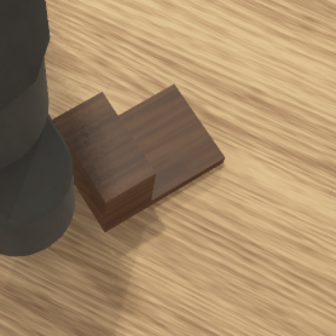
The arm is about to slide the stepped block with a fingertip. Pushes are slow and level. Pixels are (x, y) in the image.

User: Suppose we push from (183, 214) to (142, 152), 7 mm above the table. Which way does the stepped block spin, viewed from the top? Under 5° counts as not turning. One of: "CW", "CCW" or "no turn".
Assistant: CCW
